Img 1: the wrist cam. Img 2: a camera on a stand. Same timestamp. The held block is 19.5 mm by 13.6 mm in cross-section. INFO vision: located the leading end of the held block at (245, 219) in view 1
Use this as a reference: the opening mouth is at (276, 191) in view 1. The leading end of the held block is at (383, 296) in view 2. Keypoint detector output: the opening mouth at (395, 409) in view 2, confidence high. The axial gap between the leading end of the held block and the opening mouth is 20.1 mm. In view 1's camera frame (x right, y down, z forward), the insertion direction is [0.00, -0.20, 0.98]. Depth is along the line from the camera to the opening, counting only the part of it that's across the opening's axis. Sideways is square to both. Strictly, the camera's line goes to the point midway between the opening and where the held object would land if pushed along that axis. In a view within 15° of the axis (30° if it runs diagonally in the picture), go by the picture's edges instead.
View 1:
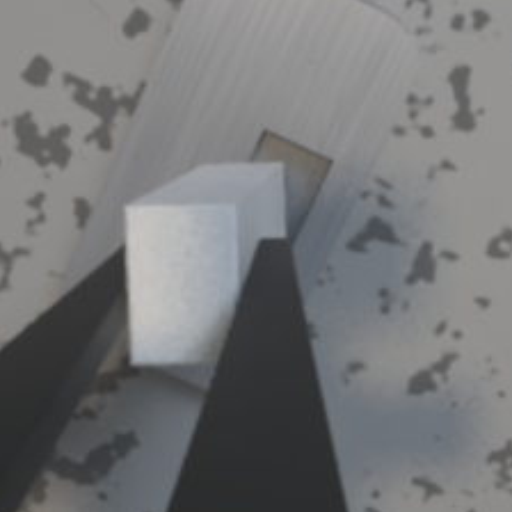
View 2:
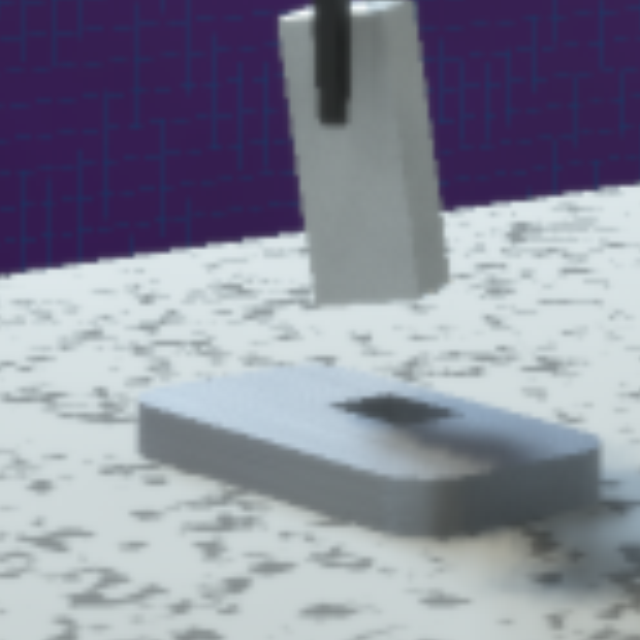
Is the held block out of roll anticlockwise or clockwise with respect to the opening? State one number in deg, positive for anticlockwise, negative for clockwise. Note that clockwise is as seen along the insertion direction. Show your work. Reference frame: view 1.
Across its tip, its midline runs from (243, 166) to (247, 273)
Matched to the opening, that would run from (268, 171) to (223, 267)
So it's rolled about 27° anticlockwise
Answer: 27
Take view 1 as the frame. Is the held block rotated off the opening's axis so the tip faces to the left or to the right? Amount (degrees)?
5° right
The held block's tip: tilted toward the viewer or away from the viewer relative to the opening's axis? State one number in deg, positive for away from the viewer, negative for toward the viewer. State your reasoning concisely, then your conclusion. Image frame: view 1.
Tip at (245, 219)
30 mm back along its center line: (212, 254)
If it were straight, that would be at (220, 284)
The difference has a component of 25.0 px toward the viewer
At about 6.72 px/mm, that's 25.0 / 6.72 = 3.7 mm
Its rear end leans asin(3.7 / 30) = 7° that way, so its tip points away from the viewer
Answer: 7
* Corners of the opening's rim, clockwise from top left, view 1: (263, 128), (334, 160), (289, 253), (220, 222)
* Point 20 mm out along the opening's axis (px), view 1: (266, 223)
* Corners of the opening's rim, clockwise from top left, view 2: (324, 405), (390, 393), (466, 414), (399, 426)
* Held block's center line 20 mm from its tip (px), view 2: (368, 180)
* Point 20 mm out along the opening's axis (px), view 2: (396, 294)
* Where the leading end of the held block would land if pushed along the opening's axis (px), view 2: (382, 413)
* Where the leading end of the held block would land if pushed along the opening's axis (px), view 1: (258, 188)
